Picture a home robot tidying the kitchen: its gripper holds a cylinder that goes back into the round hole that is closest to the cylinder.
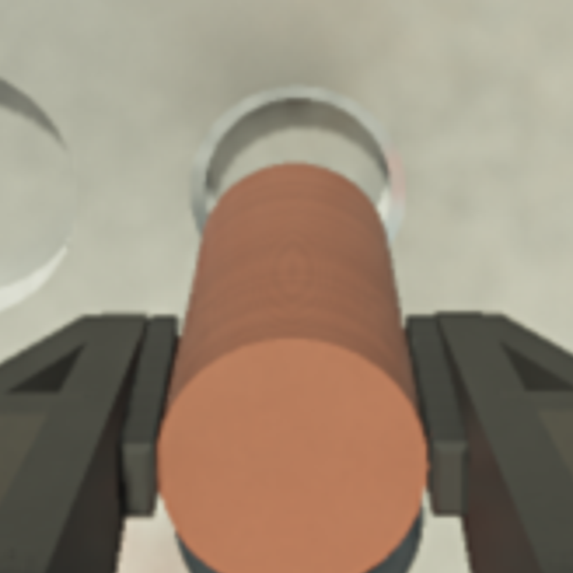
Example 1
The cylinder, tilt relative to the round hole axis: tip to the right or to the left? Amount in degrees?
right, 0.4 deg

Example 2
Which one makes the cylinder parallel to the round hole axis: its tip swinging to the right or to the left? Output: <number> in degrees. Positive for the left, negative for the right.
0.4

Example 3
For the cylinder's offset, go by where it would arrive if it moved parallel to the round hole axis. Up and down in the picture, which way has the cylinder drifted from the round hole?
Up

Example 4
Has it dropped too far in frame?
No
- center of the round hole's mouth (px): [297, 192]
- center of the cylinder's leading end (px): [294, 255]
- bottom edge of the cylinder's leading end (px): [295, 345]
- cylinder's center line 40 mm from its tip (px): [292, 418]
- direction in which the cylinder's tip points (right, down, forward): [0.00, -0.24, 0.97]

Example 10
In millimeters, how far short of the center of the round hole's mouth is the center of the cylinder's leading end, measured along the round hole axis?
Can't tell exactly when looking along the axis: roughly 18 to 38 mm. A side view would settle it.
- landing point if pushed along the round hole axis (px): [294, 180]
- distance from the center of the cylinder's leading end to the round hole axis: 1.3 mm
